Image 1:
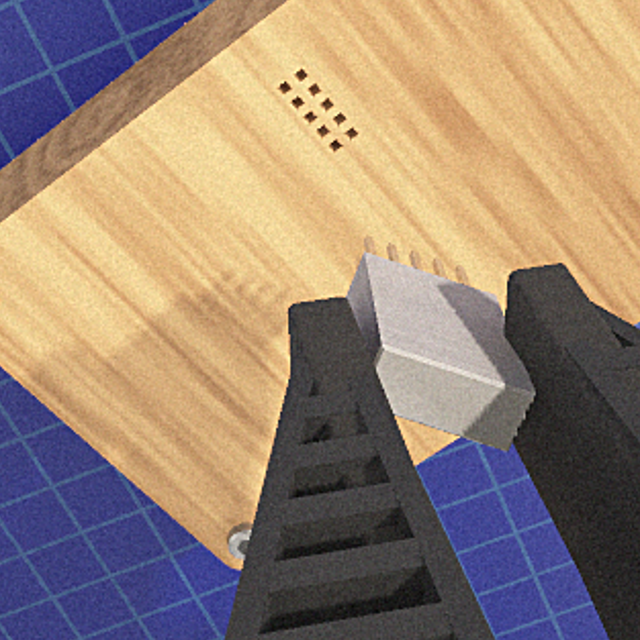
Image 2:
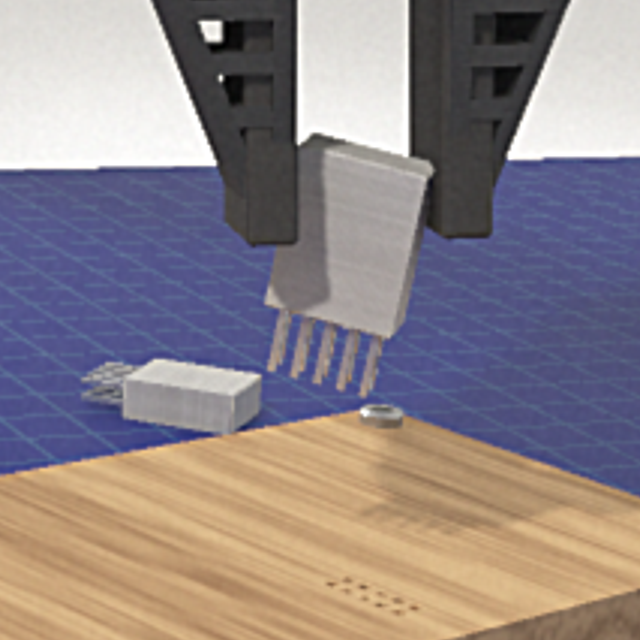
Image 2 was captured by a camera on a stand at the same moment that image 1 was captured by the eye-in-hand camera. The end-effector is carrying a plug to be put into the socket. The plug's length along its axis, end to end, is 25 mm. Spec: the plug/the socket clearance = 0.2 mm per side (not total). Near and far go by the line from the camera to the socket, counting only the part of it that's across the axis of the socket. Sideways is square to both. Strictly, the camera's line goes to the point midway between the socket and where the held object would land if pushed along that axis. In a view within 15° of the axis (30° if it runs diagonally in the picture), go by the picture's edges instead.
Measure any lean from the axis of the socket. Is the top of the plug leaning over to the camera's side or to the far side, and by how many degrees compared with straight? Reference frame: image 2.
To the camera's side, 5 degrees.

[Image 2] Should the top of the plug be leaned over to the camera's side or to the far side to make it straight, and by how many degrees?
To the far side, 5 degrees.

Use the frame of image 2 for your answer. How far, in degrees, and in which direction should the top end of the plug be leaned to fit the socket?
7° to the left

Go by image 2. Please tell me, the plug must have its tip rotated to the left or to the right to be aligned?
To the right.

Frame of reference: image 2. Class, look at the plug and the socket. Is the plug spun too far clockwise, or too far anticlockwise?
anticlockwise

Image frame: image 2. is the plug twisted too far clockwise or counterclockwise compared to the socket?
counterclockwise

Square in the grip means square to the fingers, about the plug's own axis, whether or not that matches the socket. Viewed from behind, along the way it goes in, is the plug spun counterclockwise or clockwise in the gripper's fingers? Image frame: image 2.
clockwise

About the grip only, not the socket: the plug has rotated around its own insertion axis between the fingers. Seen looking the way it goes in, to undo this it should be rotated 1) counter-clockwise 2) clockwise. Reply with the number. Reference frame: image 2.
1

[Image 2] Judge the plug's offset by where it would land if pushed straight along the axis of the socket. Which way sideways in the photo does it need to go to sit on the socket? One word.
right

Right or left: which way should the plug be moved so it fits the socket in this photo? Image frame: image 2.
right

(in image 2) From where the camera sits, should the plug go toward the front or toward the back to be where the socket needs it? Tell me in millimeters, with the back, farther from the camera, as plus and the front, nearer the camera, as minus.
-7.5 mm
